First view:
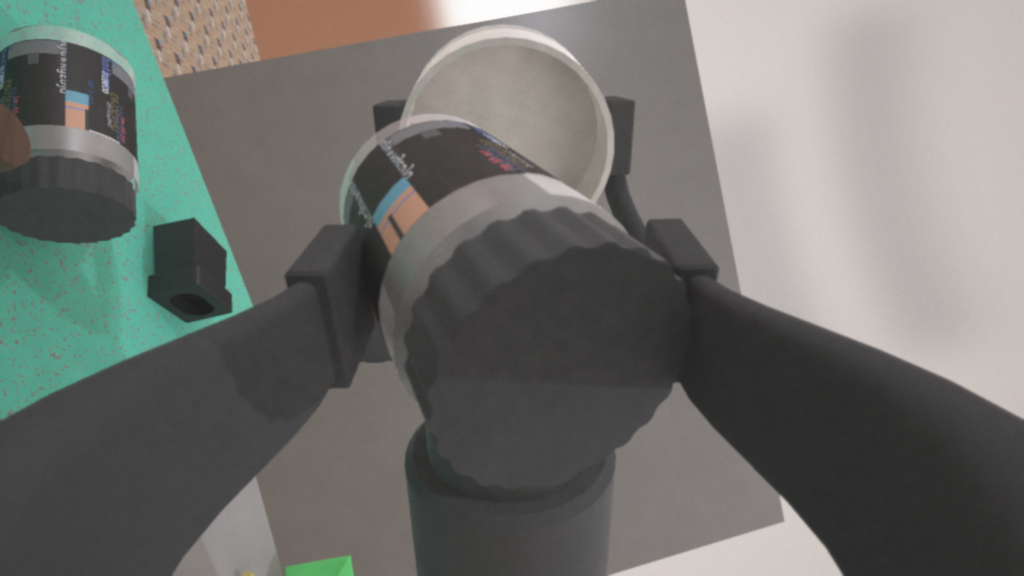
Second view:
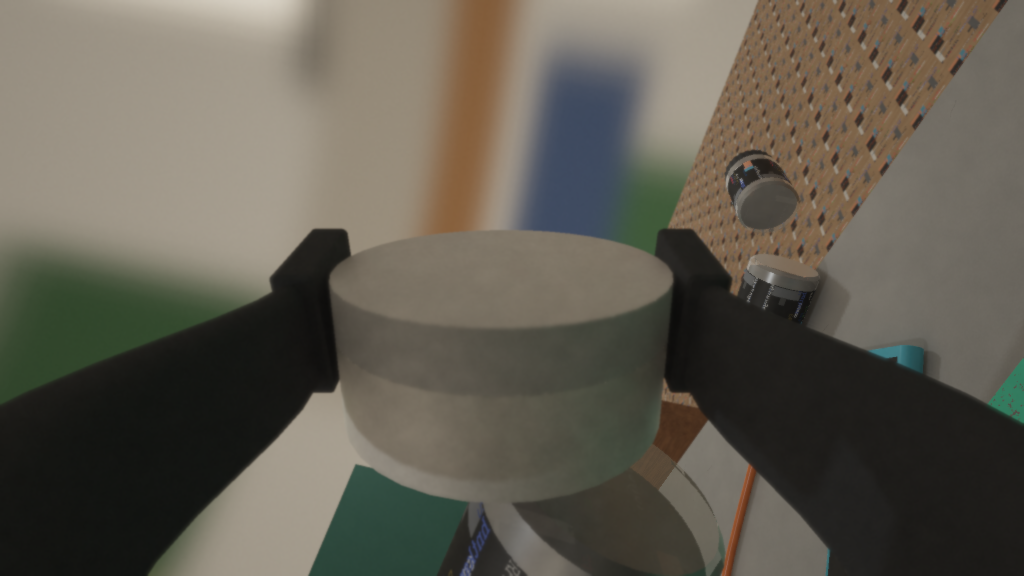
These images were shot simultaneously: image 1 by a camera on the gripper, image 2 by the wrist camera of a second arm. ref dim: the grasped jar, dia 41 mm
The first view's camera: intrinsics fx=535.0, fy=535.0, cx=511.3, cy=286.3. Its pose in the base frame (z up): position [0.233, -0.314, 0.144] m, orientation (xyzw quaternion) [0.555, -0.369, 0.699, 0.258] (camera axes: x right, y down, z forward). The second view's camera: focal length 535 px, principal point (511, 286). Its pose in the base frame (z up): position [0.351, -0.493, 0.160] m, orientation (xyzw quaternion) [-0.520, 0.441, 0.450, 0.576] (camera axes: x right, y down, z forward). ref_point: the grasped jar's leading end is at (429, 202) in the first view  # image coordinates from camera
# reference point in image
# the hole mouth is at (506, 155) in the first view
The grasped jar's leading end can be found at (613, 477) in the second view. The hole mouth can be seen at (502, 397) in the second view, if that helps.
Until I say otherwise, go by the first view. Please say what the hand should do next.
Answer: Swing the grasped jar's back end 20° to the left and 4° further from the camera, pivoting on its leading end. Shift the grasped jar 17.7 mm to the right and 9.1 mm nearer to the camera. Then slide it straight in.
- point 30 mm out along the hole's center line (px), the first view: (512, 204)
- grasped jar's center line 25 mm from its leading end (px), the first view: (464, 245)
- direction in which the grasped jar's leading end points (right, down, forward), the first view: [-0.39, -0.46, 0.79]
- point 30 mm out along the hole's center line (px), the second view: (503, 536)
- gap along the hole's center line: 10.9 mm
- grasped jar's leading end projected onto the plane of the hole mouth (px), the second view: (617, 420)
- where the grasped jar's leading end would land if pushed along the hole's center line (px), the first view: (433, 185)
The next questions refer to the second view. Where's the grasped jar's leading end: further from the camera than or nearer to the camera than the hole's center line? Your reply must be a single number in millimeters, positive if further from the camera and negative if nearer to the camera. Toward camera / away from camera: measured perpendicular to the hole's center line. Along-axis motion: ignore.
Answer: -5.4
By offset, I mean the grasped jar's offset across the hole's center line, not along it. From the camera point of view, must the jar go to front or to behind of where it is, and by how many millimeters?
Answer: To behind, 5.4 mm
